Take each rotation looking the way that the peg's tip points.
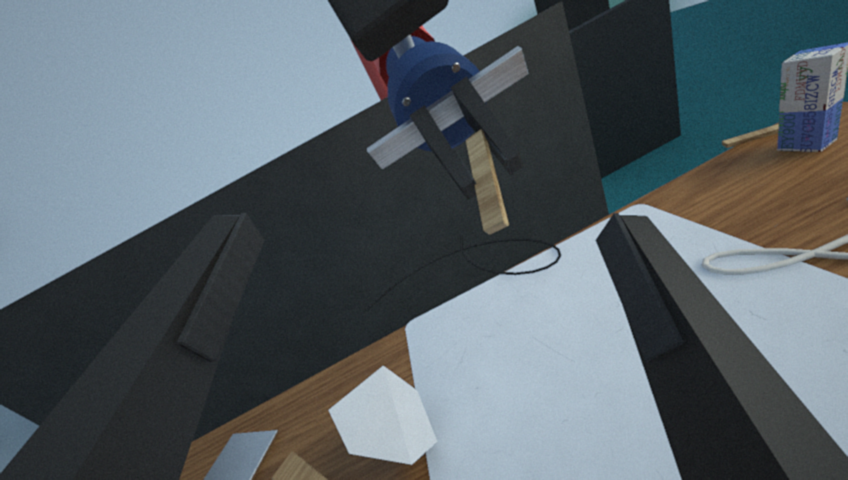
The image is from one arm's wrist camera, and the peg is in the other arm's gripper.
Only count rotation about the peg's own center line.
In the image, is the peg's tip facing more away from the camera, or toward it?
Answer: toward

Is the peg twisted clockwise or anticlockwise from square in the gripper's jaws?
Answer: clockwise
